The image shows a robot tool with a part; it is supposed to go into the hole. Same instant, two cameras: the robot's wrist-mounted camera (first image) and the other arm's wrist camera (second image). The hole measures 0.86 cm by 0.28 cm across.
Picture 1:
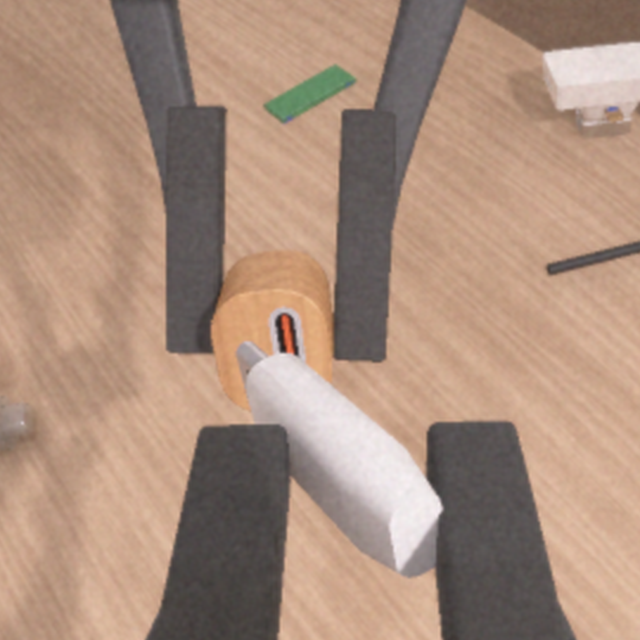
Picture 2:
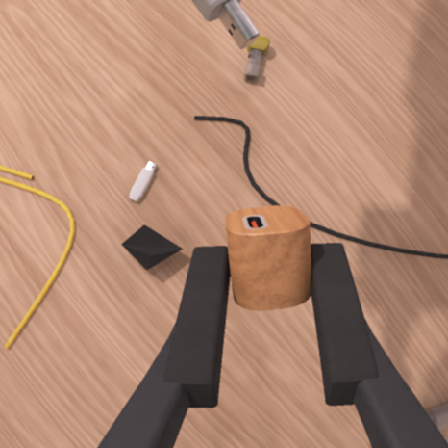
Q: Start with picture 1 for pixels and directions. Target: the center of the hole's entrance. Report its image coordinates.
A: [287, 340]

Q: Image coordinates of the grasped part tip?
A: [252, 374]

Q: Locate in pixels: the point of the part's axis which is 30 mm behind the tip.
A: [393, 511]

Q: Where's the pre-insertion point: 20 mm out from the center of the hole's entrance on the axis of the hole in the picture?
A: [278, 410]

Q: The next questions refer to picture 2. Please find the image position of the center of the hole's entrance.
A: [254, 222]

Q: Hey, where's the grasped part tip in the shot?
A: [250, 42]

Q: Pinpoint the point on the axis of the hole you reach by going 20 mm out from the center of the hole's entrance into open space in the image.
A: [247, 121]

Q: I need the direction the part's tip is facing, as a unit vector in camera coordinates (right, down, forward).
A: [0.54, 0.75, 0.39]

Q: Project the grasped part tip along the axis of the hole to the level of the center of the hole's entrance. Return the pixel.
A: [264, 241]

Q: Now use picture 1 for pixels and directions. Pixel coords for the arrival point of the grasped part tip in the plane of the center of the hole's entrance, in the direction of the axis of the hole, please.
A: [273, 261]

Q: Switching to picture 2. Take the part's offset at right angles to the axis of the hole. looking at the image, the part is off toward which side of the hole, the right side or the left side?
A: the right side

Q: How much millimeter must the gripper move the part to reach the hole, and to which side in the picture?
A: 1.6 mm to the left

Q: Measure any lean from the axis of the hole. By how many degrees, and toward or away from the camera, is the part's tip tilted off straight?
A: 3 degrees, away from the camera.

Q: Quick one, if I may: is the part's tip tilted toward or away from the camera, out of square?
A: Away

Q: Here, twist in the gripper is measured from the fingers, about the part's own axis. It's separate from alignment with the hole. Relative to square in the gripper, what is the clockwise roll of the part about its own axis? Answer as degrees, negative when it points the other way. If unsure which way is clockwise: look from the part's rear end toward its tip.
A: -10

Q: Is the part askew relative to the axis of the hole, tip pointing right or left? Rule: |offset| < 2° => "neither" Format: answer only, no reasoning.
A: Right

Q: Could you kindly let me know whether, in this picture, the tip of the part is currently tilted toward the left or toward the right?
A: The tip is tilted toward the right.

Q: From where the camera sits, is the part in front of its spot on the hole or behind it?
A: in front

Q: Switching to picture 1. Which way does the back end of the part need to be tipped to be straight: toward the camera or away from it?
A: The back end needs to be tipped away from the camera.

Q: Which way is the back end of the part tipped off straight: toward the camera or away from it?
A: The back end is tipped toward the camera.

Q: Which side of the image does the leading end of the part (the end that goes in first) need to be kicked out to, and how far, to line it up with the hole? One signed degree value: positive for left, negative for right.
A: -27°

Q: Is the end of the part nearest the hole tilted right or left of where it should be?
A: left
